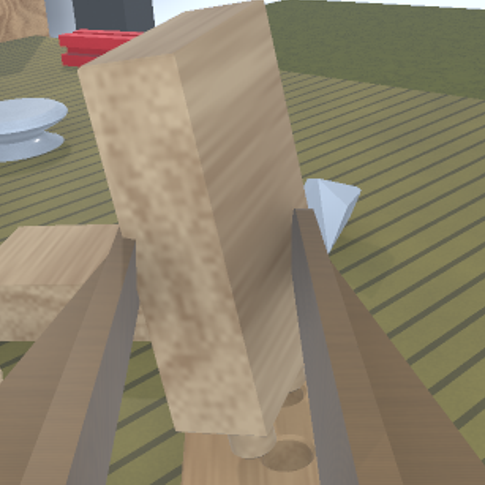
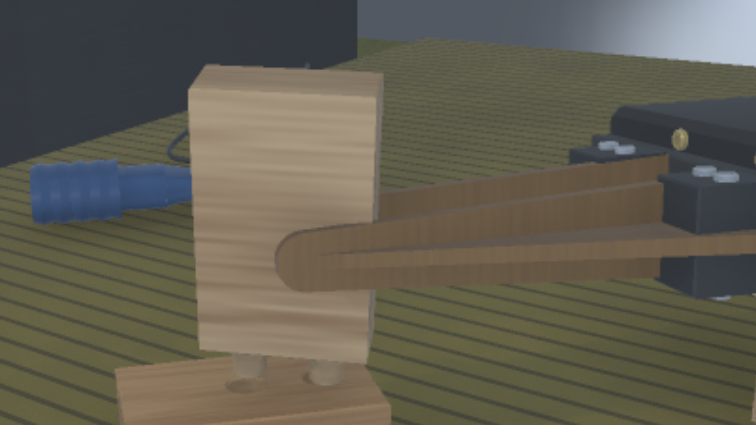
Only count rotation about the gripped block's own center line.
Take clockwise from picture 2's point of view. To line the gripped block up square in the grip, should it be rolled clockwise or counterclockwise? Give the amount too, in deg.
Counterclockwise, 21.5 degrees

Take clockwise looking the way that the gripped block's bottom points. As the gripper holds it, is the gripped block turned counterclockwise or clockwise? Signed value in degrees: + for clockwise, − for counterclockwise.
21.5

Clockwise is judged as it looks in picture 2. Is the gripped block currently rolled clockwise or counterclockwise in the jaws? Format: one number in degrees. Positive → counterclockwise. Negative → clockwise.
-21.5

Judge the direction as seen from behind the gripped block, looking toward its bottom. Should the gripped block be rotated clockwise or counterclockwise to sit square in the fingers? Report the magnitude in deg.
Counterclockwise, 21.5 degrees
